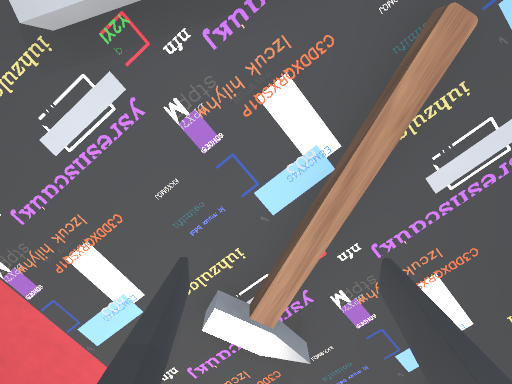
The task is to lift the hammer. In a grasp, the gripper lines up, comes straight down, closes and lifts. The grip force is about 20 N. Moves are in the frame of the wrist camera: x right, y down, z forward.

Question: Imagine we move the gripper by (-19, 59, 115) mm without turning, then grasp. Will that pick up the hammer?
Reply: Yes.

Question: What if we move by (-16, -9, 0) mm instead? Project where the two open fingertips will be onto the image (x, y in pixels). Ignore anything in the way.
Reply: (152, 250) and (343, 251)

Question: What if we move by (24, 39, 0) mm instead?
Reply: (244, 361) and (435, 363)
